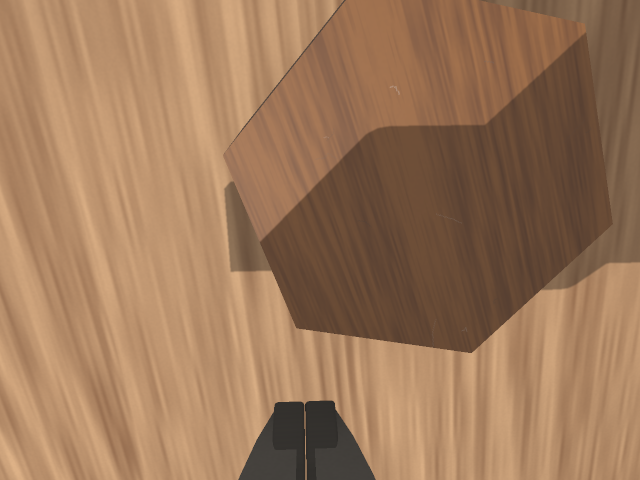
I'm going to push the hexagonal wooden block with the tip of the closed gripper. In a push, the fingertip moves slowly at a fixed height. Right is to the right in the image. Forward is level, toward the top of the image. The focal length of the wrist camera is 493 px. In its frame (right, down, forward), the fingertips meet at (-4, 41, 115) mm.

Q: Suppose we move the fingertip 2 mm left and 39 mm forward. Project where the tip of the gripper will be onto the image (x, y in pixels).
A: (293, 262)

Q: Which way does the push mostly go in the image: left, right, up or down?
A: up

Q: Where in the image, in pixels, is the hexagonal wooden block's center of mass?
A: (405, 169)

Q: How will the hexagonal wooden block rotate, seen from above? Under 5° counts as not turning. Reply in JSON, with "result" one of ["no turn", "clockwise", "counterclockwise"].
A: {"result": "clockwise"}

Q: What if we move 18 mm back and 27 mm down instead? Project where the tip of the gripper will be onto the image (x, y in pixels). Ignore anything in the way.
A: (304, 403)

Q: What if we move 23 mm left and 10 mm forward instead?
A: (202, 384)

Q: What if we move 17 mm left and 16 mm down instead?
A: (240, 376)

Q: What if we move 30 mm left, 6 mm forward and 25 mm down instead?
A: (195, 340)

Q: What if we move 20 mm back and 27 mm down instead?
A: (304, 411)

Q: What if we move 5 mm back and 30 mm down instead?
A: (303, 360)

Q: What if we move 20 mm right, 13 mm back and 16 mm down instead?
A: (377, 412)
